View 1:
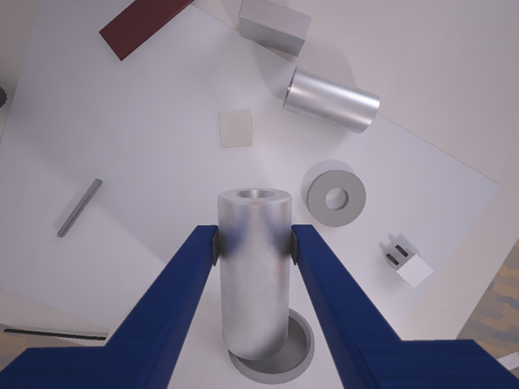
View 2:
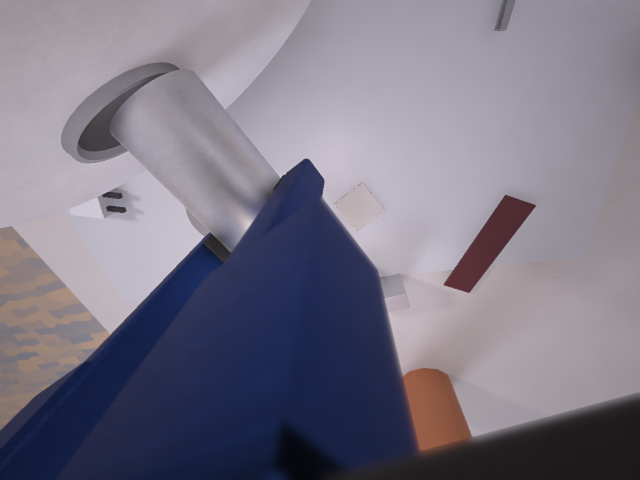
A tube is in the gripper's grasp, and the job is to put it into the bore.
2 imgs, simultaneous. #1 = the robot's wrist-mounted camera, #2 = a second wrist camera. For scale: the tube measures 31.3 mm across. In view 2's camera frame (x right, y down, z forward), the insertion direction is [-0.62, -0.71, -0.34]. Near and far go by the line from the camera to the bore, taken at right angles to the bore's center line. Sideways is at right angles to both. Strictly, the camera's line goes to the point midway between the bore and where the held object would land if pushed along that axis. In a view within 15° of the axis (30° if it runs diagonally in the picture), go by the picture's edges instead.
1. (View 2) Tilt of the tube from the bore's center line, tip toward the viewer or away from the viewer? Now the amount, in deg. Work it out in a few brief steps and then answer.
If it were straight, the tube would be seen about 72° from end-on
It's seen about 72° from end-on
Its rear end leans 72 - 72 = 0°
Answer: 0°

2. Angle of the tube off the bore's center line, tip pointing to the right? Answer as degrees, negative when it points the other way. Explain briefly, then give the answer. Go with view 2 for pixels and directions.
Tip at [156, 105]
30 mm back along its center line: [226, 182]
If it were straight, that would be at [228, 181]
The difference has a component of 1.7 px to the left
At about 2.89 px/mm, that's 1.7 / 2.89 = 0.6 mm
Its rear end leans asin(0.6 / 30) = 1° that way, so its tip points to the right
Answer: 1
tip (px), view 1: [255, 329]
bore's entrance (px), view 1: [270, 334]
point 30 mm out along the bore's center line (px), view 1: [269, 276]
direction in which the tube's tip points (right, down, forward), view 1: [0.00, 0.98, 0.20]
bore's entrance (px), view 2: [137, 120]
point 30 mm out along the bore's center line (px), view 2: [210, 194]
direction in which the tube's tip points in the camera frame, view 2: [-0.60, -0.72, -0.34]
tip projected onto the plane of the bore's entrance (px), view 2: [155, 104]
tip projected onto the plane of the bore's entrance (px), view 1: [255, 330]

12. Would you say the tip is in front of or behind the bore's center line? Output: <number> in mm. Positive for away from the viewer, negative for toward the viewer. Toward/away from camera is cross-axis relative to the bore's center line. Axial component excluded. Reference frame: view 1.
2.4

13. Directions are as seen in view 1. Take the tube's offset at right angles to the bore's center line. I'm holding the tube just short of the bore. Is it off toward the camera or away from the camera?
It's off away from the camera.
